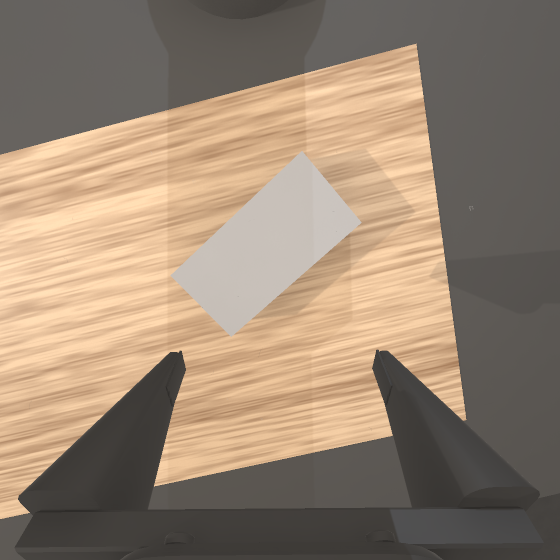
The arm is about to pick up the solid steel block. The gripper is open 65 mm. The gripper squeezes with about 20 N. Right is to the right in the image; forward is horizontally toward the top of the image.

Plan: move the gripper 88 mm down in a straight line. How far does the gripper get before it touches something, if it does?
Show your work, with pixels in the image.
Path of the gripper's tip: (279, 359) to (278, 295)
Height above the table: 88 mm to -1 mm
After 60 mm, a finger hits the solid steel block at (218, 315).
Answer: About 60 mm
